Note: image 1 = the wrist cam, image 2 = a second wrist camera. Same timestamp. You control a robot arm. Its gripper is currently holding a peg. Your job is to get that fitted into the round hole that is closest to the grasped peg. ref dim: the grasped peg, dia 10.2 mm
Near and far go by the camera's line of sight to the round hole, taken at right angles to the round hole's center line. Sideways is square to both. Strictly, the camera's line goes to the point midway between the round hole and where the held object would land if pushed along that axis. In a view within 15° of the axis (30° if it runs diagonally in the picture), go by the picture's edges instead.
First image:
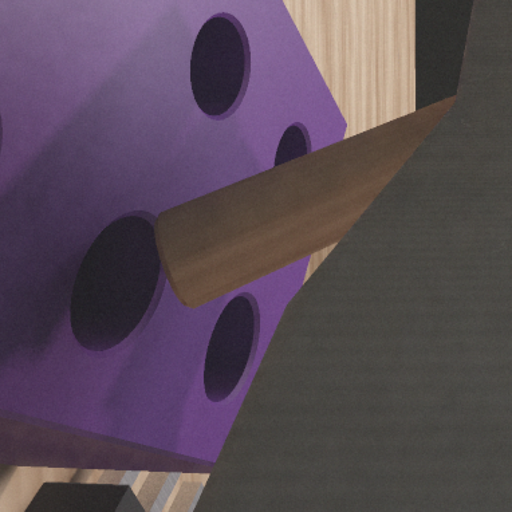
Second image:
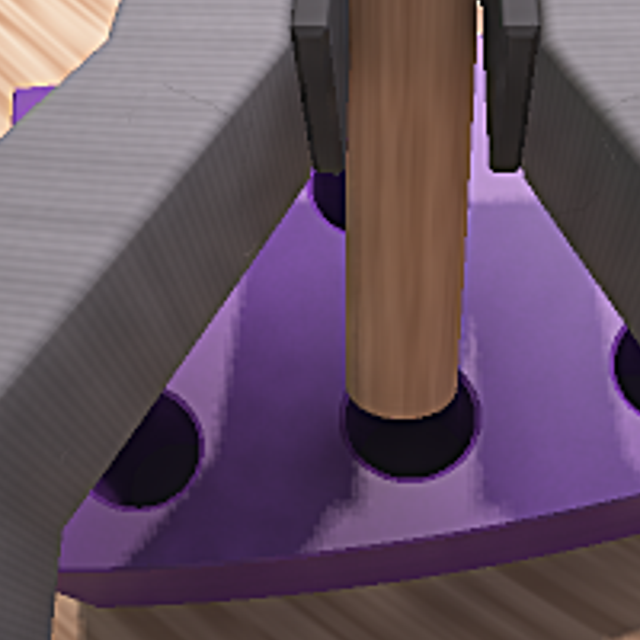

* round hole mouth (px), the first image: [125, 281]
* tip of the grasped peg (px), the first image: [172, 262]
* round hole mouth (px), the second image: [410, 416]
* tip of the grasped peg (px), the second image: [401, 387]
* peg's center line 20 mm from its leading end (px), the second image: [406, 209]
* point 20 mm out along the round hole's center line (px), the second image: [407, 354]
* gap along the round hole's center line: 0.43 cm
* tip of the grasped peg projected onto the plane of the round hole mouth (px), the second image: [402, 399]
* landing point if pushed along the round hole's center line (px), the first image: [130, 260]

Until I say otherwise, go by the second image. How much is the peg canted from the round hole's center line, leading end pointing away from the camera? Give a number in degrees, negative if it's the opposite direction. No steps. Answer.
-33

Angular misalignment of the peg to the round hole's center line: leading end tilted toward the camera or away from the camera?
toward

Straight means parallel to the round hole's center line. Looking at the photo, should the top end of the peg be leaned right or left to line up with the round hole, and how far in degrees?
Left, 4°

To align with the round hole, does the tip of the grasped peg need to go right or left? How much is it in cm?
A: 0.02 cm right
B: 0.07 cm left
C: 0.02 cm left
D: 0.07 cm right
D

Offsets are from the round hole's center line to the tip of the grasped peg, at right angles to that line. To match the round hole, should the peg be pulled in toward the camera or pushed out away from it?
Pulled in

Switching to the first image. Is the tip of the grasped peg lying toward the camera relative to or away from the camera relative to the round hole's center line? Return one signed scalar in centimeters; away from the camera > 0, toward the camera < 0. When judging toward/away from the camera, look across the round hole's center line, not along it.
+0.01

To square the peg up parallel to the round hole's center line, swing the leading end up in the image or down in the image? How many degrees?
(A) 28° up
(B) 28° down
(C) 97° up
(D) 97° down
A

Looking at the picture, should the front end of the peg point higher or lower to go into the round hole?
higher
